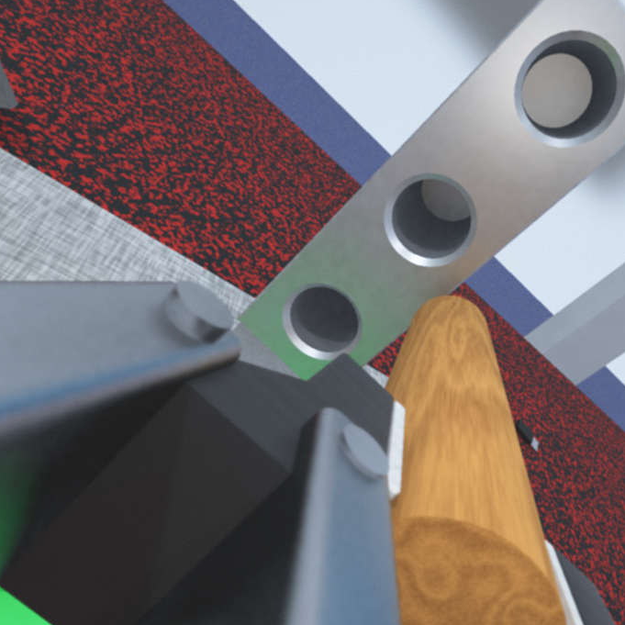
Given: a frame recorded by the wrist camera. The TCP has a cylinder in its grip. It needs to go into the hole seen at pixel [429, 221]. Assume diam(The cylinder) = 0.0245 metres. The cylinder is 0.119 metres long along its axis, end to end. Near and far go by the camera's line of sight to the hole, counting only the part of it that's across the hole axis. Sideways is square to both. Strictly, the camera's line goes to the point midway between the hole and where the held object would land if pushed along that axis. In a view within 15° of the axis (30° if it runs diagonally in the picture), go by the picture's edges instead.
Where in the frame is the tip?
x=448, y=334

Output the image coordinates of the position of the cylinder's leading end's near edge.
x=464, y=298

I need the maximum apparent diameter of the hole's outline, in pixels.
82 px

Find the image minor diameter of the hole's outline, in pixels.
79 px

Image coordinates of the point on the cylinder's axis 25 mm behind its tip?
x=447, y=356

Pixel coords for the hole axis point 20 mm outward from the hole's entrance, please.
x=418, y=237

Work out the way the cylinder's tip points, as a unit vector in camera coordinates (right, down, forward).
[0.07, -0.19, 0.98]

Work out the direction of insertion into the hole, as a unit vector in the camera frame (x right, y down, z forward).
[0.18, -0.38, 0.91]

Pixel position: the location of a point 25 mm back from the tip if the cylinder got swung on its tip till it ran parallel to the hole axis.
x=436, y=373

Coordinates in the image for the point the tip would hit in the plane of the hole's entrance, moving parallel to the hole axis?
x=452, y=321

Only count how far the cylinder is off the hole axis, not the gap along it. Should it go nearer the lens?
Yes

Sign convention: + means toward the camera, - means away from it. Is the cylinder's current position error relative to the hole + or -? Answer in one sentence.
The error is -.

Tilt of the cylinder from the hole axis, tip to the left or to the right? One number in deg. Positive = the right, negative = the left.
-1

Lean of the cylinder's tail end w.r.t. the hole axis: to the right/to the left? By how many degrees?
right, 1 degree

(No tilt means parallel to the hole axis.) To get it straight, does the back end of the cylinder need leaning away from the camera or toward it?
Away from the camera

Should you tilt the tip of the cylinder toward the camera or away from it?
toward
